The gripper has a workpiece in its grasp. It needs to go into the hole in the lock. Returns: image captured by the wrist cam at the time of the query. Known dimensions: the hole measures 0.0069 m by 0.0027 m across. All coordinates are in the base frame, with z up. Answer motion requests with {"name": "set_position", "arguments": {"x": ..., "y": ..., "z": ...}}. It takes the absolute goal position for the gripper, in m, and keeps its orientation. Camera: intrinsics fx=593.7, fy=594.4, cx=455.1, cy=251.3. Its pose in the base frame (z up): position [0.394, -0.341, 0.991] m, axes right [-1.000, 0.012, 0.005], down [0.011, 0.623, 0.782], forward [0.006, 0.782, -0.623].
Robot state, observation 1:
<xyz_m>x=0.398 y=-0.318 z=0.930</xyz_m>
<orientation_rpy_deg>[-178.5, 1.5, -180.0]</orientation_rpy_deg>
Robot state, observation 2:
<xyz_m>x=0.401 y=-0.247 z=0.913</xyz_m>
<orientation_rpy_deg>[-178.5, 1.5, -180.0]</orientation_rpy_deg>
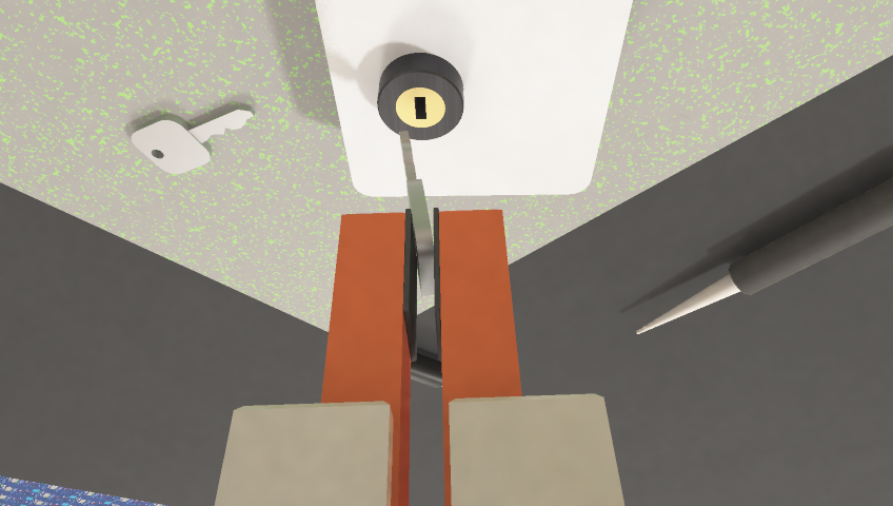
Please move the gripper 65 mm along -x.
{"name": "set_position", "arguments": {"x": 0.336, "y": -0.247, "z": 0.913}}
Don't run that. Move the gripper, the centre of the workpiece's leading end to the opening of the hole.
{"name": "set_position", "arguments": {"x": 0.397, "y": -0.249, "z": 0.905}}
